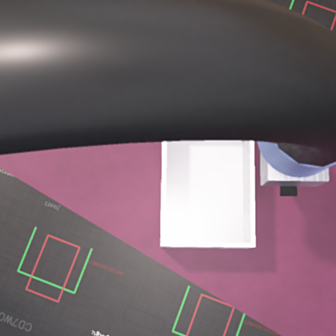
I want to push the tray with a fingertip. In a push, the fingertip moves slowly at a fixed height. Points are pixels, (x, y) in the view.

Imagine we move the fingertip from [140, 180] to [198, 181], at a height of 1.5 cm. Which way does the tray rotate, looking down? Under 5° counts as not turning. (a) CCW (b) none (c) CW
b

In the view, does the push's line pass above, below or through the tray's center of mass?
Through it

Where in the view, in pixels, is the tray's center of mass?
[205, 182]

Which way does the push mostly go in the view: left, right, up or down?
right
